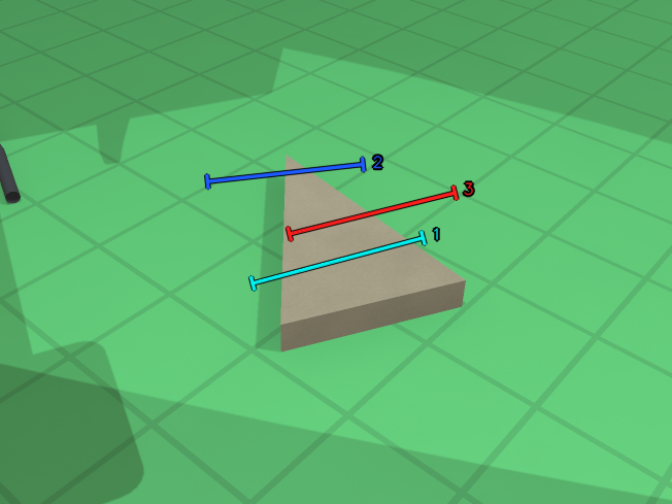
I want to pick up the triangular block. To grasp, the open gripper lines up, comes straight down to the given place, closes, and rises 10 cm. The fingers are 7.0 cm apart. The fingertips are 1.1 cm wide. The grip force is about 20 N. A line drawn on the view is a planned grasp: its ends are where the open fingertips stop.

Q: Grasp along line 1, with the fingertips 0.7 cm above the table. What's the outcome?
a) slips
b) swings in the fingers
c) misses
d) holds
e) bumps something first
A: d
